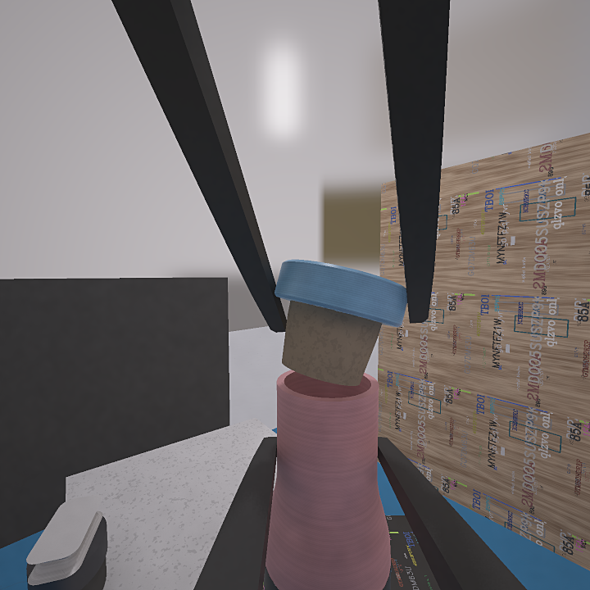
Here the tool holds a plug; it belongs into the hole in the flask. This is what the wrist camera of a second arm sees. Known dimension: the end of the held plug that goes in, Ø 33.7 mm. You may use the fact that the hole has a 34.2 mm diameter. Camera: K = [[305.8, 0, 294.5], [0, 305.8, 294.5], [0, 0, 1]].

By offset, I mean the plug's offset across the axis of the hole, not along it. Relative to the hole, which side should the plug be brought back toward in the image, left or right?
Right

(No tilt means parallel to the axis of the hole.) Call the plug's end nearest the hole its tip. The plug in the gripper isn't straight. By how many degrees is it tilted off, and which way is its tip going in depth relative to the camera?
8°, tip toward the camera

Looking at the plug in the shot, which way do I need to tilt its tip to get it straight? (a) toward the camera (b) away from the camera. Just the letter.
b

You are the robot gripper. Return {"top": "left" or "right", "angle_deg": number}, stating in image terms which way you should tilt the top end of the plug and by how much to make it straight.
{"top": "left", "angle_deg": 14}

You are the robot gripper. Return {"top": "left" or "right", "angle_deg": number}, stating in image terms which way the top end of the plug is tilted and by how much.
{"top": "right", "angle_deg": 14}

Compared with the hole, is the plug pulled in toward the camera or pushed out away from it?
Pulled in
